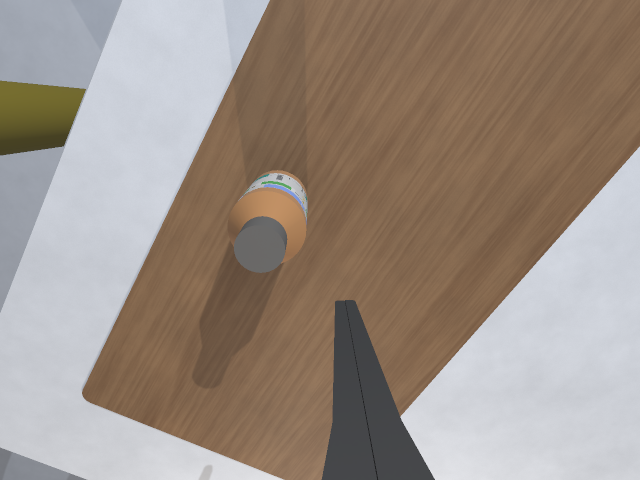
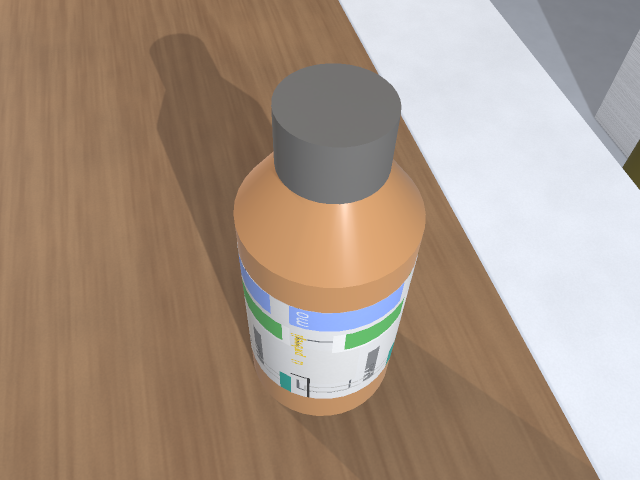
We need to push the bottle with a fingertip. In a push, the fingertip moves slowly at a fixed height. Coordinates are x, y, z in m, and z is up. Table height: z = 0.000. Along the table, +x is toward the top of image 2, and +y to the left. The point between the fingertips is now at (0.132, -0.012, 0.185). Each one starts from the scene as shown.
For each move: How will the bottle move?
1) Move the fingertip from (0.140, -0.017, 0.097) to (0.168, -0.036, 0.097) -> It starts to tip over.
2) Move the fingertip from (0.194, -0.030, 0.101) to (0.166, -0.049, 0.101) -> It starts to tip over.
